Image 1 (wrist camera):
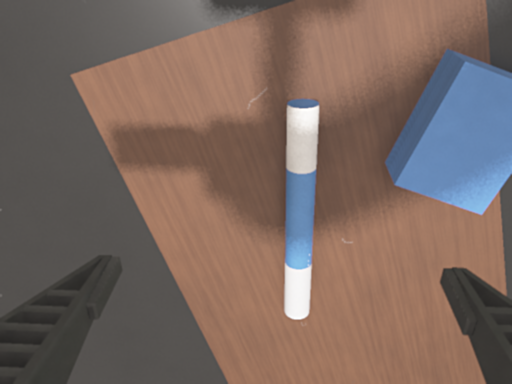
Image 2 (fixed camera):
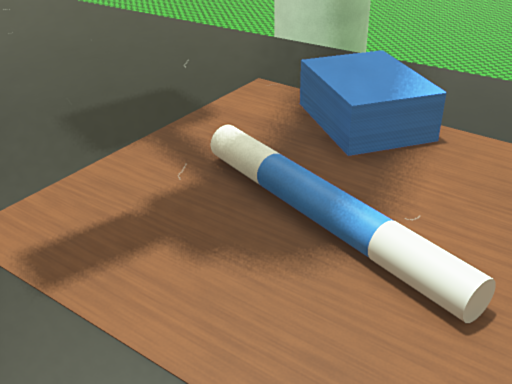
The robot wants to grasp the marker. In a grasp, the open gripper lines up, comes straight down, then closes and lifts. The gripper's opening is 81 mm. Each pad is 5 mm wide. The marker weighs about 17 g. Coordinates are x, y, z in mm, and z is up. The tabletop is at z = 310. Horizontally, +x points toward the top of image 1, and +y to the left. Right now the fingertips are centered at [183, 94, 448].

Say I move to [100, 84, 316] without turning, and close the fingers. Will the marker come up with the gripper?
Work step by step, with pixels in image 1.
Open fingertips: [228, 234] and [364, 239]
Their height above the table: 6 mm
Way in: clear.
The fingers overlap it by 10 mm from their tips.
Width at the pads: 15 mm
Once gripped, the pads press on it head-on.
Weight: about 17 g
Center of mass: [299, 220], 13 mm horizontally from the middle of where it's gripped
The pads can hold that.
Answer: Yes
